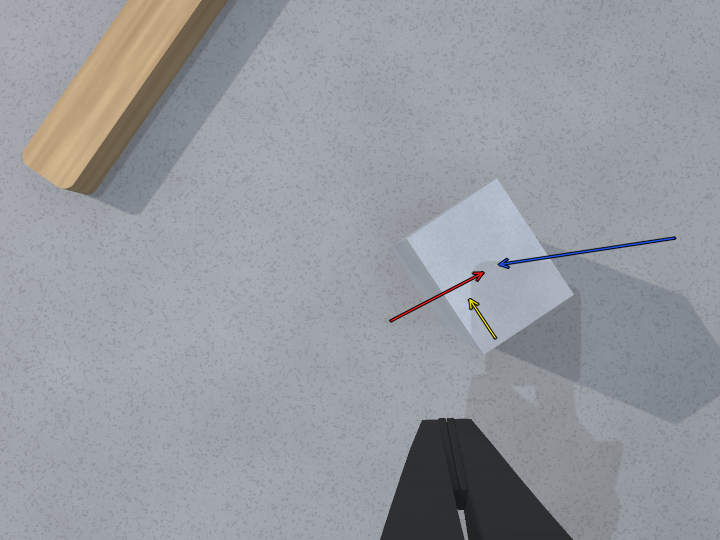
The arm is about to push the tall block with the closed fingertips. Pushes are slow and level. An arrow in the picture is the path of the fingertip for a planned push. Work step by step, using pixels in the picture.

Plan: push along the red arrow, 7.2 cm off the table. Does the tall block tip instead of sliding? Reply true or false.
Center of mass: (463, 266)
Path: (390, 320) to (482, 273)
The push is 7.2 cm up, and the edge of the base is 1.7 cm past the center of mass.
Tipping takes table friction over about 0.2, and most tables have more.
Answer: true
